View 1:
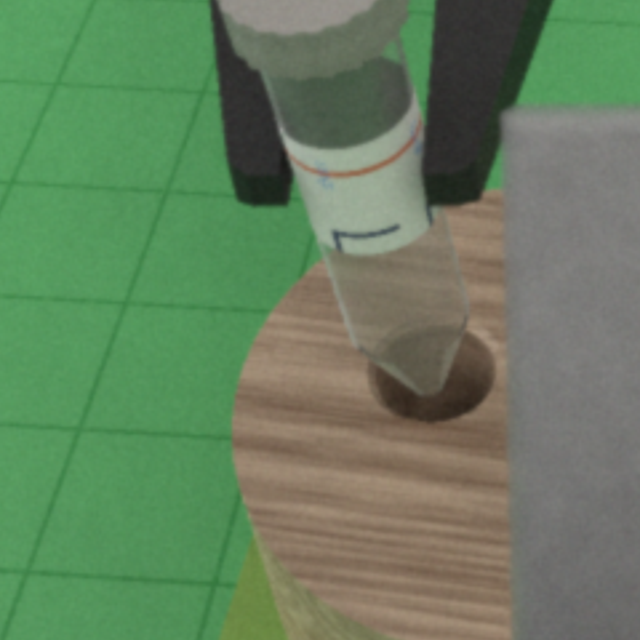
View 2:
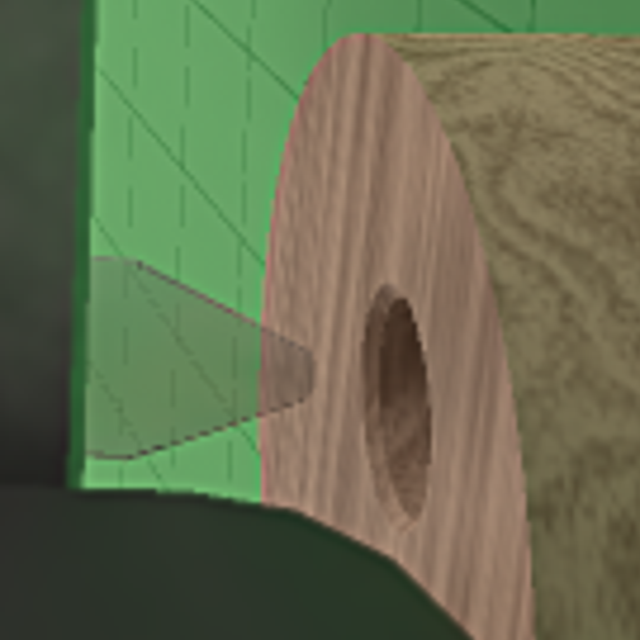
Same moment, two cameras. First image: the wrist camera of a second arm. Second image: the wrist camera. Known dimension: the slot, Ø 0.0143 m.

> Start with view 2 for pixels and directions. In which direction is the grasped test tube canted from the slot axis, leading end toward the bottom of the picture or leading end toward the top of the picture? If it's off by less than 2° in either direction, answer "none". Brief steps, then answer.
Leading end at (307, 374)
10 mm back along its center line: (161, 361)
If it were straight, that would be at (158, 372)
The difference has a component of 10.4 px toward the top of the picture
At about 15.04 px/mm, that's 10.4 / 15.04 = 0.7 mm
Its tail end leans asin(0.7 / 10) = 4° that way, so its leading end points toward the bottom of the picture
Final answer: Down
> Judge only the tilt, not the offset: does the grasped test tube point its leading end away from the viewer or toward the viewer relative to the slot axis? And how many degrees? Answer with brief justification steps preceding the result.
If it were straight, the grasped test tube would be seen about 77° from end-on
It's seen about 72° from end-on
Its tail end leans 77 - 72 = 5° toward the viewer, so its leading end points away from the viewer
Final answer: 5° away
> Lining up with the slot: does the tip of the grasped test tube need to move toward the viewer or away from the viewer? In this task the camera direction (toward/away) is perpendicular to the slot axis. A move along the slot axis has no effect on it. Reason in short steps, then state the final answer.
View 2: leading end at (307, 374), slot at (394, 406)
View 1: leading end at (429, 384), slot at (435, 368)
Let g be the gap along the axis, d the offset away from view 2's camera, and s the offset downward in view 2
s ≈ -2.0 mm
In view 2 it looks 5.5 mm out along the axis: 0.96 g + 0.26 d = 5.5
In view 1 it looks -1.8 mm out along the axis: 0.6 g - 0.79 d + 0.15 s = -1.8
Solving: g = 4.3 mm, d = 5.2 mm
Final answer: Toward
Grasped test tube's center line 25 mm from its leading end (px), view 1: (385, 237)
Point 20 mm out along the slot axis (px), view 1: (418, 260)
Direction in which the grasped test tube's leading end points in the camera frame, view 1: [0.09, 0.65, 0.75]
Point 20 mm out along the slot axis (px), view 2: (86, 401)
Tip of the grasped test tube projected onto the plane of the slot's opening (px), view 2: (371, 375)
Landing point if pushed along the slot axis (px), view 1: (432, 406)
